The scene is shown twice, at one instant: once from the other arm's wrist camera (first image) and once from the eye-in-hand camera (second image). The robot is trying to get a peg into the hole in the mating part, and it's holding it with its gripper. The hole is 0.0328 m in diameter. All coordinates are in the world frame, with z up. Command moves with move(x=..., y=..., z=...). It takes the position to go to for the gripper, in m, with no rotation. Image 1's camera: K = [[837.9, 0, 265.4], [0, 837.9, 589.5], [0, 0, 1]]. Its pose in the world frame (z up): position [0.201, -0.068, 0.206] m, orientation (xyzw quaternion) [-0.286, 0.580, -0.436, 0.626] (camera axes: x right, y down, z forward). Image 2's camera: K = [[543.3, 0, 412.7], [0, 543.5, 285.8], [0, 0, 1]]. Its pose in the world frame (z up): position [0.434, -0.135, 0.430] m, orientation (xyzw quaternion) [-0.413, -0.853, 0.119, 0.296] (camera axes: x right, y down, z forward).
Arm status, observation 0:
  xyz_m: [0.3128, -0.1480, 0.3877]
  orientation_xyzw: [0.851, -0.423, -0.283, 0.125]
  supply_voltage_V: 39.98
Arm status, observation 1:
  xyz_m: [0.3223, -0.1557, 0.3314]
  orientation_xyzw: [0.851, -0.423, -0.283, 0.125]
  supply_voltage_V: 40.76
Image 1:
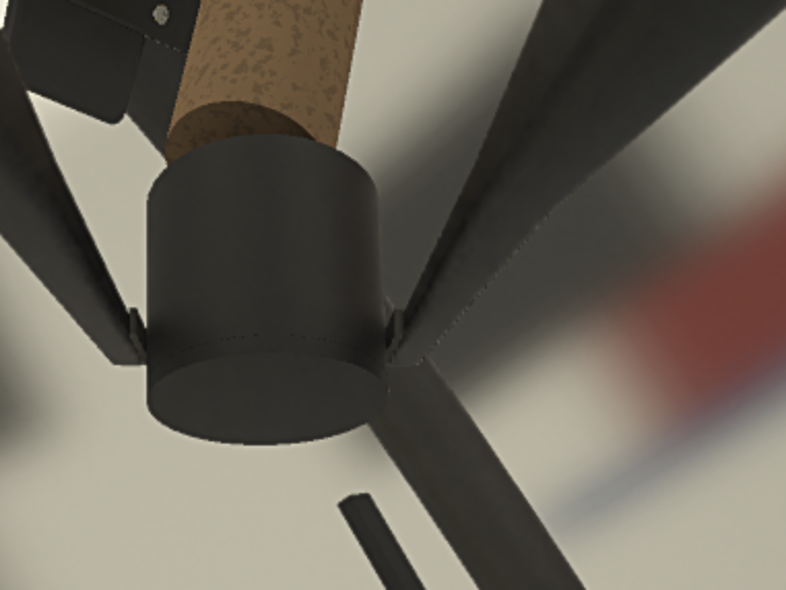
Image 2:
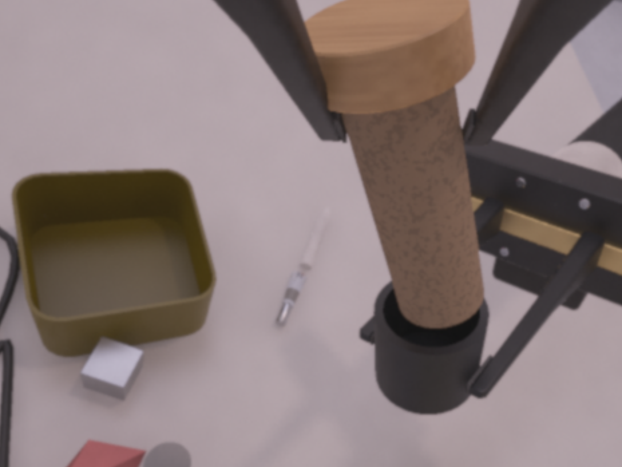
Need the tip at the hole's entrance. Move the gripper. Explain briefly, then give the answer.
Now at [0.3223, -0.1557, 0.3314]
Move by [0.0015, 0.0010, -0.0074]
x: 0.3223 + 0.0015 = 0.3238
y: -0.1557 + 0.0010 = -0.1547
z: 0.3314 - 0.0074 = 0.3240
Answer: move(x=0.3238, y=-0.1547, z=0.3240)
